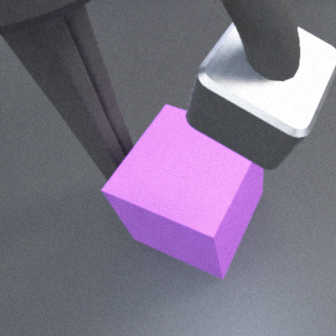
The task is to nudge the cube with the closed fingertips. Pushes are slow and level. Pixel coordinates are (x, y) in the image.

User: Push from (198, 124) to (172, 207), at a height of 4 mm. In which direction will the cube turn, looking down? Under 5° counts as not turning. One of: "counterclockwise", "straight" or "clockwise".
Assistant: counterclockwise
